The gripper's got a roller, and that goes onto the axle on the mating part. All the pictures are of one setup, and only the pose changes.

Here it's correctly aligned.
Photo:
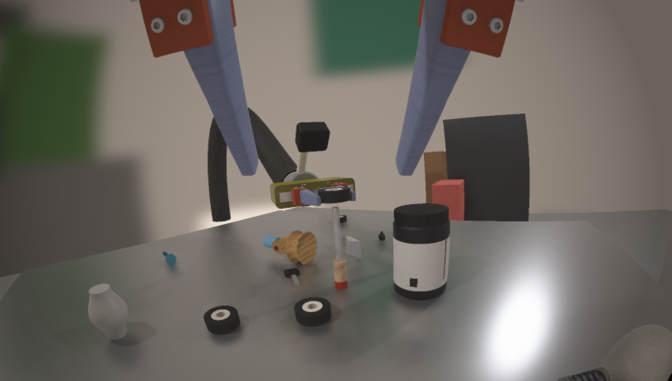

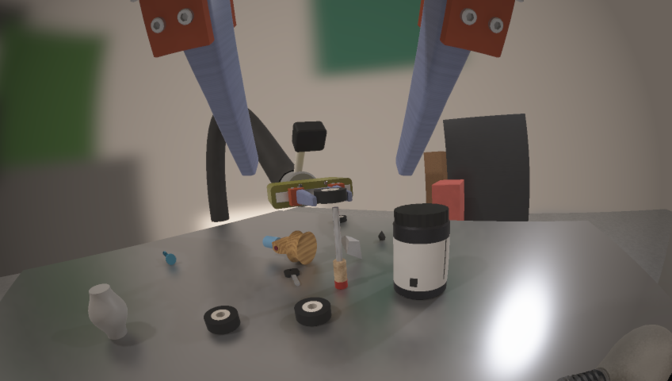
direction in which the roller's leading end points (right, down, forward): [0.08, 0.99, 0.08]

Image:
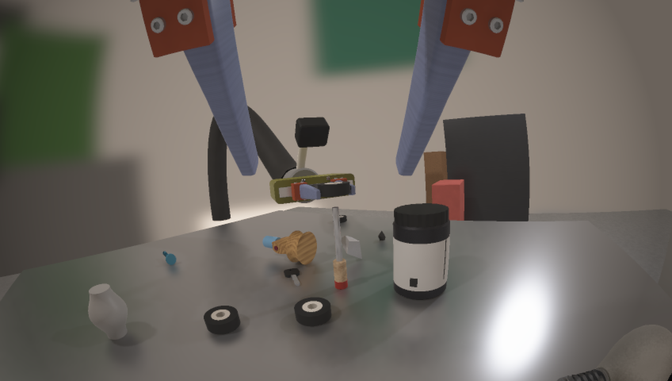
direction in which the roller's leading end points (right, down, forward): [0.08, 0.99, 0.09]

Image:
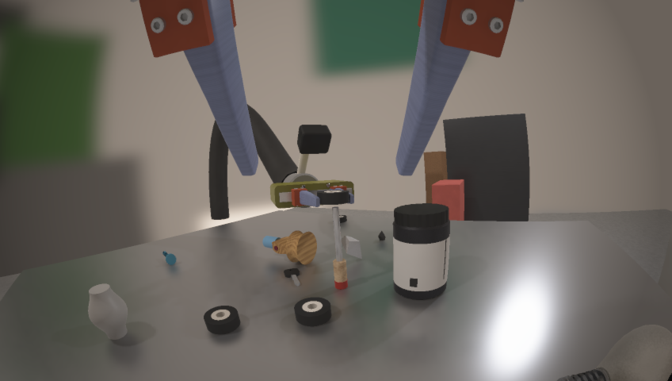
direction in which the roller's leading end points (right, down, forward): [0.04, 1.00, 0.07]
